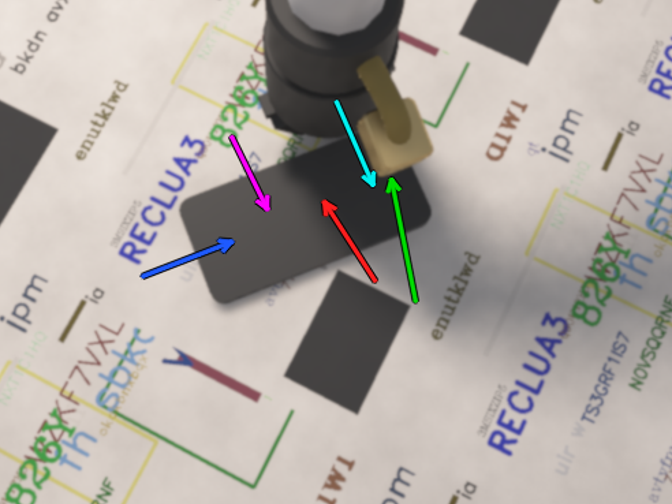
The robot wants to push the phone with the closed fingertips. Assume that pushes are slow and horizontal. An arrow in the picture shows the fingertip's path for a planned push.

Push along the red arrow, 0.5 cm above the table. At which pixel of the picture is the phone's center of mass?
(305, 212)

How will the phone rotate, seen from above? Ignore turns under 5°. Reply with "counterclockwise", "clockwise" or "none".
counterclockwise
